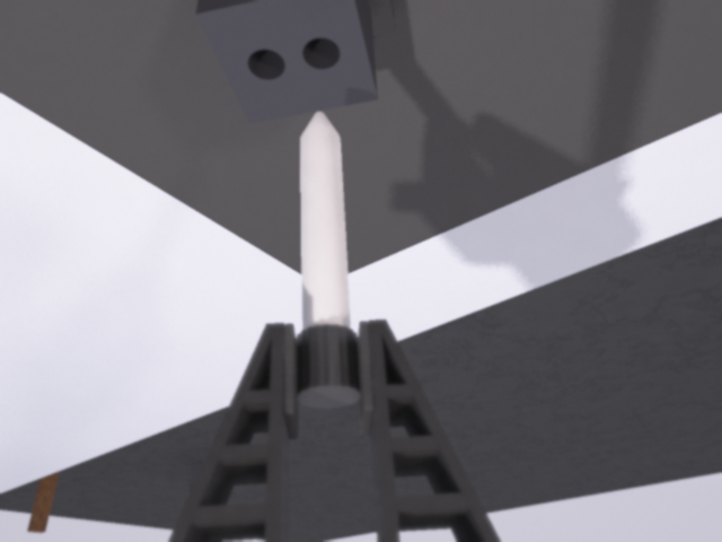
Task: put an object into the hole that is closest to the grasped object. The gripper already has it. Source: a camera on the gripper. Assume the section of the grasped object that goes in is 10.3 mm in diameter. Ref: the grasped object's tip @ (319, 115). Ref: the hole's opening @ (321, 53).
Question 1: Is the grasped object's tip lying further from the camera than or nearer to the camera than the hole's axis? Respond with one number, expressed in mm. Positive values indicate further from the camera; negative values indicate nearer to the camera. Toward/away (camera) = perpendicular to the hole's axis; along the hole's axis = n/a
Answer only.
0

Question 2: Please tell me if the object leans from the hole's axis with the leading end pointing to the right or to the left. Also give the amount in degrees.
1° left

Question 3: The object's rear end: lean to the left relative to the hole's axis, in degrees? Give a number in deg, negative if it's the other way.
-1

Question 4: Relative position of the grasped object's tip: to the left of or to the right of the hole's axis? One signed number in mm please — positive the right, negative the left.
-1

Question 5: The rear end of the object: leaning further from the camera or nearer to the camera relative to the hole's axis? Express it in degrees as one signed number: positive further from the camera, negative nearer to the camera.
0

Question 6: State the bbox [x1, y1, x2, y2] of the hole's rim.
[302, 37, 340, 69]

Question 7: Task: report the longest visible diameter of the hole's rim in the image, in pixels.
38

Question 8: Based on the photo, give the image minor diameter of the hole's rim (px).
32

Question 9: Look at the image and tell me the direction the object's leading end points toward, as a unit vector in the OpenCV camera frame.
[-0.06, -0.85, 0.53]

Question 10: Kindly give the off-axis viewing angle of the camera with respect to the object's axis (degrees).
43

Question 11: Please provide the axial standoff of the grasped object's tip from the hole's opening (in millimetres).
25

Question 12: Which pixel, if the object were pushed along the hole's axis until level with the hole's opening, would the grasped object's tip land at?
(319, 55)

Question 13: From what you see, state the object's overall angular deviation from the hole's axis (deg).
1
